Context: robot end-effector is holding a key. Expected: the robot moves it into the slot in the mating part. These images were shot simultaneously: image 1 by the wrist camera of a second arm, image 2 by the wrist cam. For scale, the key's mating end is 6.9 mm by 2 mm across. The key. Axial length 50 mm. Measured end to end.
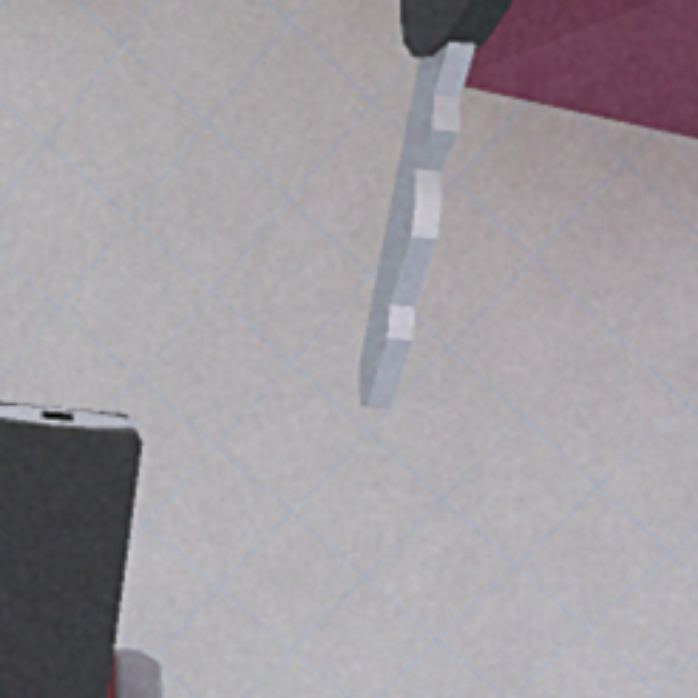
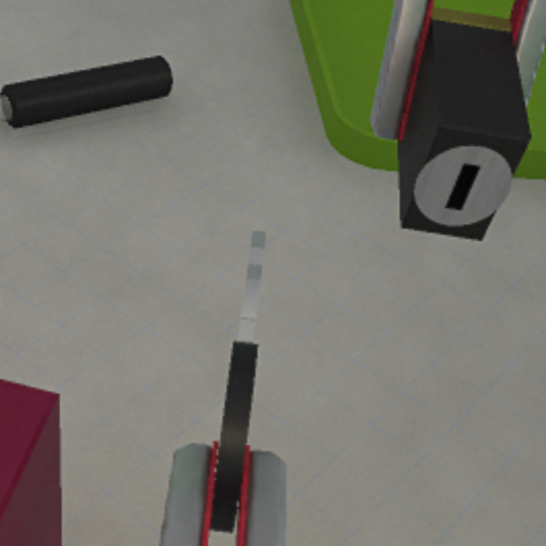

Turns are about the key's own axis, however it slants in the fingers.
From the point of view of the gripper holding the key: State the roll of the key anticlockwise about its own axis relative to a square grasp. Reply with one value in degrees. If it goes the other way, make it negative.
0
